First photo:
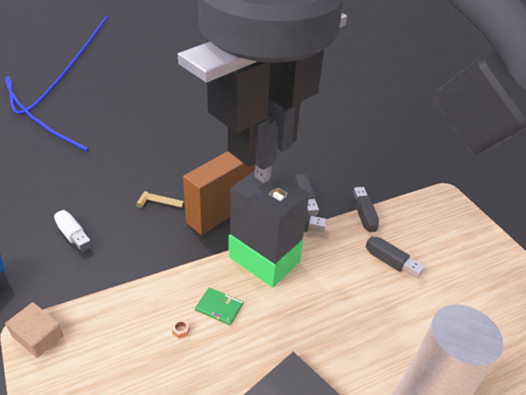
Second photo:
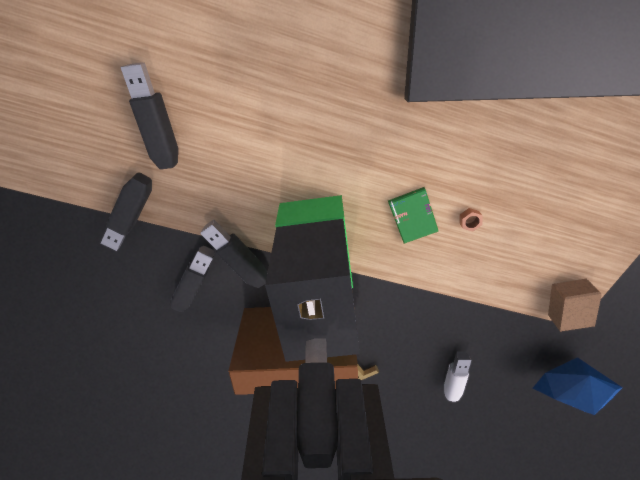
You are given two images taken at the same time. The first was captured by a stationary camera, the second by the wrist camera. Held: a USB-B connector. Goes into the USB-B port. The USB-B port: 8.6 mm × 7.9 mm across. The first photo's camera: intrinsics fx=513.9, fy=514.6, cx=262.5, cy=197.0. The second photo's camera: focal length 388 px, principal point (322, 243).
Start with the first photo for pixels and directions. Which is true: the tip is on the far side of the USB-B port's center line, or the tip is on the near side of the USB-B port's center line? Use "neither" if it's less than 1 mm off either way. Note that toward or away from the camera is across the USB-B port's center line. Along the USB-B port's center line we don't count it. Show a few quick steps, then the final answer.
The first photo: tip at (263, 177), USB-B port at (278, 194)
The second photo: tip at (316, 346), USB-B port at (310, 309)
Let g be the gap along the axis, d the offset away from the first photo's camera, and s the offset to the right in the first photo
s ≈ -10.0 mm
In the first photo it looks 9.0 mm out along the axis: 0.74 g + 0.67 d + 0.01 s = 9.0
In the second photo it looks 2.3 mm across the axis (right is positive): -0.69 d - 0.72 s = 2.3
Solving: g = 5.9 mm, d = 7.1 mm
Answer: far side
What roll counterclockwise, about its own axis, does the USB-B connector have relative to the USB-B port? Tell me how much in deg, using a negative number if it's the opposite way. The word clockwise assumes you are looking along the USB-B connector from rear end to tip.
-8
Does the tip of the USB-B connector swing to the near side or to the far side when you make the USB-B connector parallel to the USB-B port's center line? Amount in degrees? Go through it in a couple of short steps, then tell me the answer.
Tip at (263, 177)
10 mm back along its center line: (264, 165)
If it were straight, that would be at (264, 164)
The difference has a component of 0.1 px to the near side
At about 1.06 px/mm, that's 0.1 / 1.06 = 0.1 mm
Its rear end leans asin(0.1 / 10) = 1° that way, so its tip points to the far side
Answer: near side, 1°
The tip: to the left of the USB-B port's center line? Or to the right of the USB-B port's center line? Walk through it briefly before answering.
Tip at (263, 177), USB-B port at (278, 194)
Gap along the axis ≈ 6.0 mm
Pushed straight in, it lands at (263, 185)
Its miss has a component of 16.4 px left
Scale that way ≈ 1.64 px/mm
Offset = 16.4 / 1.64 = 10.0 mm
Answer: left
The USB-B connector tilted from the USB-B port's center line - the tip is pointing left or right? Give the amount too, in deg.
right, 1°
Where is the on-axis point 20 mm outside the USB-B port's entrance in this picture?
(281, 168)
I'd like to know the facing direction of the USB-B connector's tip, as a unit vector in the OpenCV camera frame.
[-0.04, 0.72, 0.69]
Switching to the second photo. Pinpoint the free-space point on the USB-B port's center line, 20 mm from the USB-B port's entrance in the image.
(309, 351)
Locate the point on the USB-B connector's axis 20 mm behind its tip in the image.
(316, 392)
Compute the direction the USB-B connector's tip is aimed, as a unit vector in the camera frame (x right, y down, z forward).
[-0.03, -0.52, 0.85]
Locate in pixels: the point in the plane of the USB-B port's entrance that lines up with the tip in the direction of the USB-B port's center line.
(316, 334)
